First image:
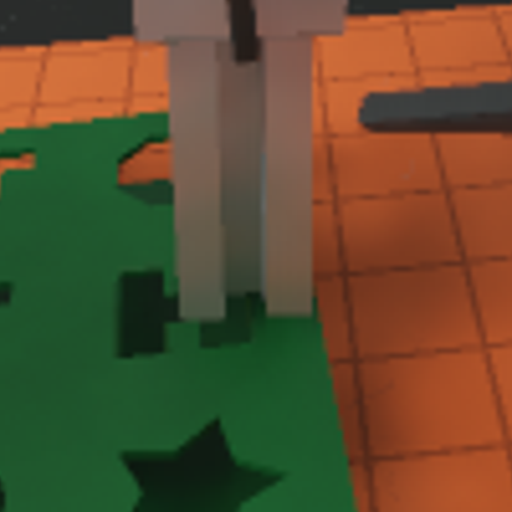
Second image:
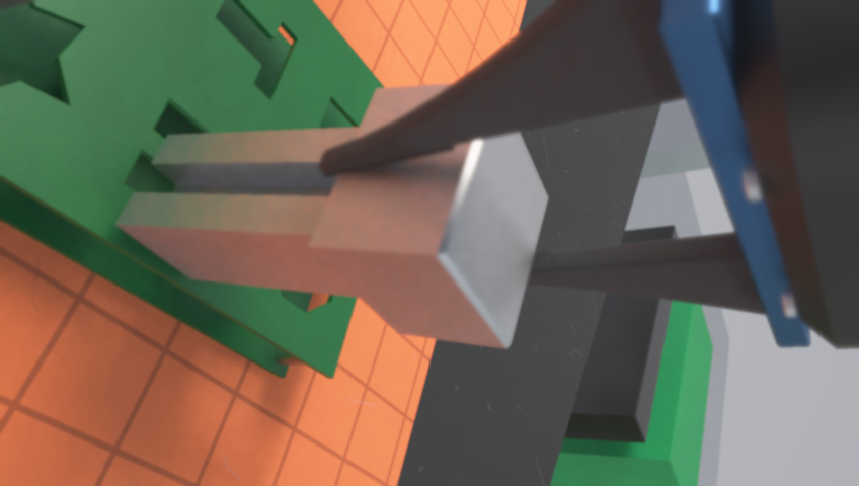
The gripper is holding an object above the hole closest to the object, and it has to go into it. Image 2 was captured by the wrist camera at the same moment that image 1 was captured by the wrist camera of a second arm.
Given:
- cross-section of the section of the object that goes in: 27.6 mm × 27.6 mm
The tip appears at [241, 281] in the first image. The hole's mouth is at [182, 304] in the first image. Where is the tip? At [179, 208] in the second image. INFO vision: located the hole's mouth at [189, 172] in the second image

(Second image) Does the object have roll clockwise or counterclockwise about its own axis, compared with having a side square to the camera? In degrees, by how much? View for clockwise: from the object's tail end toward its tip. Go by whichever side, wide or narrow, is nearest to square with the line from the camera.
Clockwise, 32°
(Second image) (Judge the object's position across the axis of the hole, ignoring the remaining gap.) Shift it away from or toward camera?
Away
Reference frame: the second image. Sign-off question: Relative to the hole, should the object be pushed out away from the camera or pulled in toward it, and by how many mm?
Out away from the camera, 11 mm
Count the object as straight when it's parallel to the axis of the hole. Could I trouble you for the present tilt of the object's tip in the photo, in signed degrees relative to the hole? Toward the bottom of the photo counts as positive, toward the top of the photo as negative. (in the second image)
-10°
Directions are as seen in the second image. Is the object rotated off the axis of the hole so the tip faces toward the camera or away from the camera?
Toward
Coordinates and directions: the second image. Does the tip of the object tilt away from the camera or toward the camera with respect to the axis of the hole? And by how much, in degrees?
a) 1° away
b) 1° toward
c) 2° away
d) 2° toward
d
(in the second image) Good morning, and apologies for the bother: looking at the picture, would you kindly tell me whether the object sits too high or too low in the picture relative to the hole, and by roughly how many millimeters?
Too low, by 9 mm
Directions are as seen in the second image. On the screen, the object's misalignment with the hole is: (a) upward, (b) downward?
(b) downward
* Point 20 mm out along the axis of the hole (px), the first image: [170, 235]
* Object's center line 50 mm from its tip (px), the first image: [236, 73]
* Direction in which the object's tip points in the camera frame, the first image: [-0.01, 0.93, 0.37]
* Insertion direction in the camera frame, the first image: [0.06, 0.86, 0.51]
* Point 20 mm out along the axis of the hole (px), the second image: [237, 160]
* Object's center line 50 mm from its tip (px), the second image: [330, 214]
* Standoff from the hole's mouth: 5 mm
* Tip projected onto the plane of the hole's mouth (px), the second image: [167, 211]
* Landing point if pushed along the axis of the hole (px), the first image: [244, 299]
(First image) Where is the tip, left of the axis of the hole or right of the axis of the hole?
Right
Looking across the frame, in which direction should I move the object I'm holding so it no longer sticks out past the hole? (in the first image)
To the left.
